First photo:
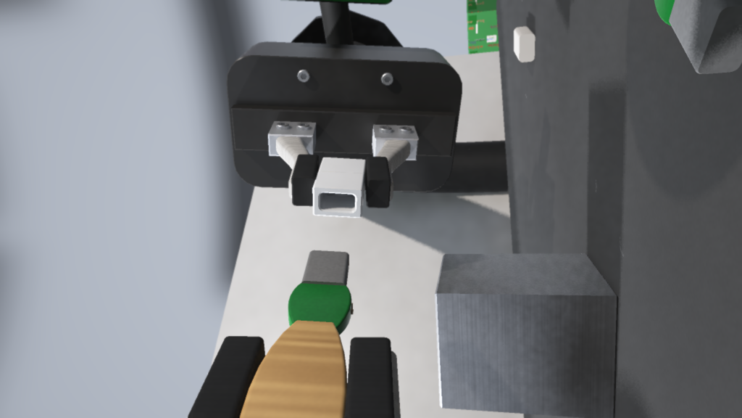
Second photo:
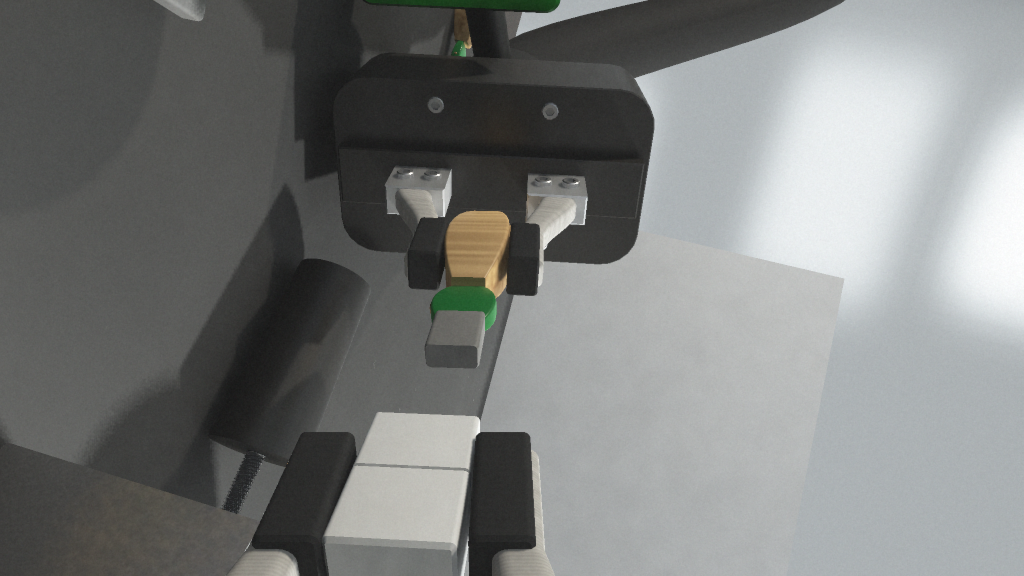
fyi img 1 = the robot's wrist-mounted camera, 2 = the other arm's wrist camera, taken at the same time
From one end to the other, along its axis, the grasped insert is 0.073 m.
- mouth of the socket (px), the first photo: [337, 202]
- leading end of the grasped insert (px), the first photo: [329, 259]
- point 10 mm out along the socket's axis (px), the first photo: [333, 218]
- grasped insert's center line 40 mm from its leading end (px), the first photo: [305, 381]
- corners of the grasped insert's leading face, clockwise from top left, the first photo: [310, 249], [348, 252], [348, 268], [310, 266]
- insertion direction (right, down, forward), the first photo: [0.05, -0.45, 0.89]
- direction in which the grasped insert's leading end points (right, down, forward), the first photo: [0.03, -0.44, 0.90]
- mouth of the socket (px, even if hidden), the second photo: [428, 441]
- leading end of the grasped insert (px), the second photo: [451, 356]
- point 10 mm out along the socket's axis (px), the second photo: [440, 401]
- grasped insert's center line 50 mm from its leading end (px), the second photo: [478, 252]
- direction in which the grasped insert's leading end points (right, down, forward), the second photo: [-0.06, 0.42, -0.91]
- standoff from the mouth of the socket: 27.5 mm
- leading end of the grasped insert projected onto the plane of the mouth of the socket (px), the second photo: [423, 452]
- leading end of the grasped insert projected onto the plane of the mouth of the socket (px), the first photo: [339, 208]
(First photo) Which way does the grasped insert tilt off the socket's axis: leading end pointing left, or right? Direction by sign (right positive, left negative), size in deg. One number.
-0.5
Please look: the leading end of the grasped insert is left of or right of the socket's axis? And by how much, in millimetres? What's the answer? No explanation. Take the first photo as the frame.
right, 1.2 mm
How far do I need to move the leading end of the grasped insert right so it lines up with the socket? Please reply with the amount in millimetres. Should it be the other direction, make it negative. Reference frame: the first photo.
-1.2
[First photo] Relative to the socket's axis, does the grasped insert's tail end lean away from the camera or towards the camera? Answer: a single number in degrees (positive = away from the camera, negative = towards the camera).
-1.2
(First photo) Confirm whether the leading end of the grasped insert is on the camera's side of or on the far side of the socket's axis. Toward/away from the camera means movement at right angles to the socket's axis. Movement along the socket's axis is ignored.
far side
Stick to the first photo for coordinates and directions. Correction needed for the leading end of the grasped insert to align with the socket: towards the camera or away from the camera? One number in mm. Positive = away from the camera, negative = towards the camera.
-1.9
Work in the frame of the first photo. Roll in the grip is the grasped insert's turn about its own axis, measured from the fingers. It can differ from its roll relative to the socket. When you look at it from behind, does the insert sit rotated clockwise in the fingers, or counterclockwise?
clockwise
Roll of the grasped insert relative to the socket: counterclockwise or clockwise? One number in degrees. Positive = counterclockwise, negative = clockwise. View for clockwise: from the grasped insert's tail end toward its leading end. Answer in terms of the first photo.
0.0
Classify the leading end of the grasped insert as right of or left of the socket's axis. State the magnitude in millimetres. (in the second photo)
left, 0.3 mm
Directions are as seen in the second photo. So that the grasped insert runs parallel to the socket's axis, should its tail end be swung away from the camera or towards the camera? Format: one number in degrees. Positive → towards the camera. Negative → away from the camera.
-0.9
